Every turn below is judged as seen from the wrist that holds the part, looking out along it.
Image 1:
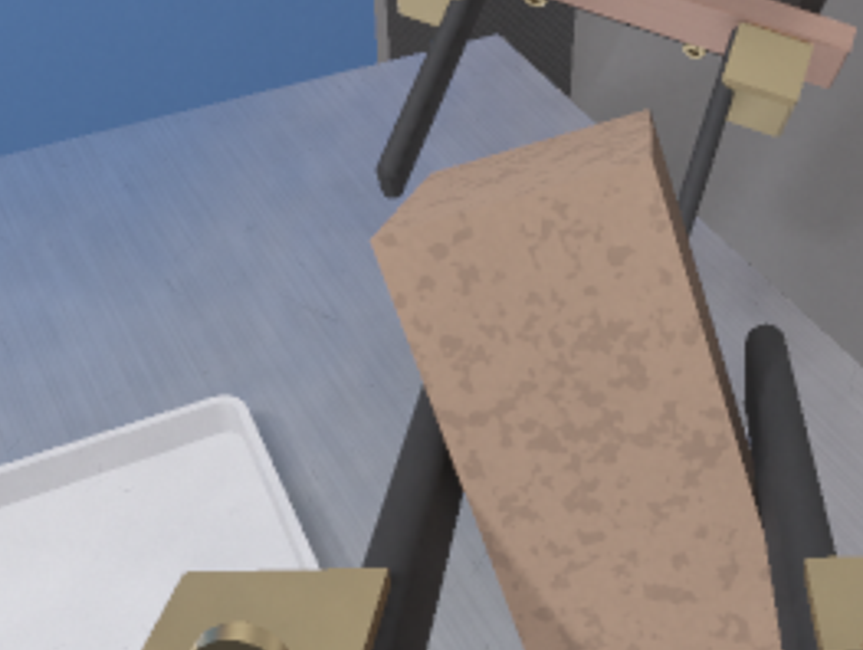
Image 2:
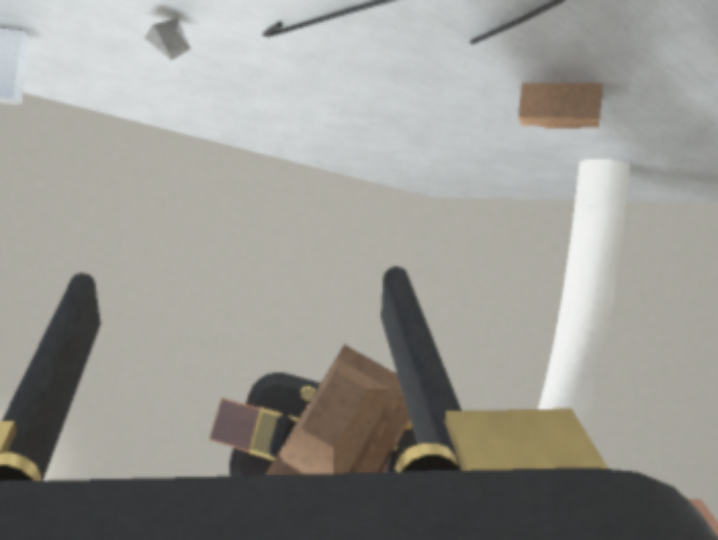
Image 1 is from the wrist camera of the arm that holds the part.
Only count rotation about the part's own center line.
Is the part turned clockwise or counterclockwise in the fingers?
counterclockwise

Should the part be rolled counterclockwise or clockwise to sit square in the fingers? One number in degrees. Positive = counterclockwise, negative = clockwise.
-15
